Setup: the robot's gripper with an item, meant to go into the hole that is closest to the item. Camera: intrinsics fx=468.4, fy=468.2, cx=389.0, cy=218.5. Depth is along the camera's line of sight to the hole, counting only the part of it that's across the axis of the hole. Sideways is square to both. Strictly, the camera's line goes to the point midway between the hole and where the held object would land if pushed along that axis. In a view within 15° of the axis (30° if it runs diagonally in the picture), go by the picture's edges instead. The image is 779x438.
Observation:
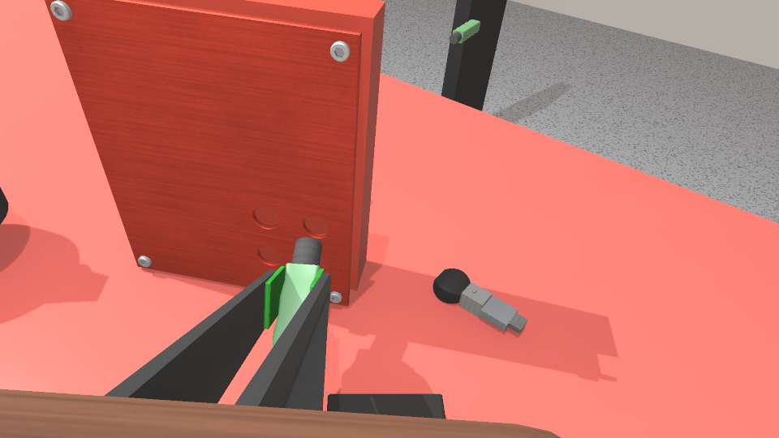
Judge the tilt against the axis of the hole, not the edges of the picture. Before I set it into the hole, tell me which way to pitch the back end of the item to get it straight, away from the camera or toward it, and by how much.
Toward the camera by 17°
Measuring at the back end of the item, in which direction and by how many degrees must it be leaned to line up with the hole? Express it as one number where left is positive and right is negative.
+14°
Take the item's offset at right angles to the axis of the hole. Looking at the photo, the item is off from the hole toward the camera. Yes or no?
No
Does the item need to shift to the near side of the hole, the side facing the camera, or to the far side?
near
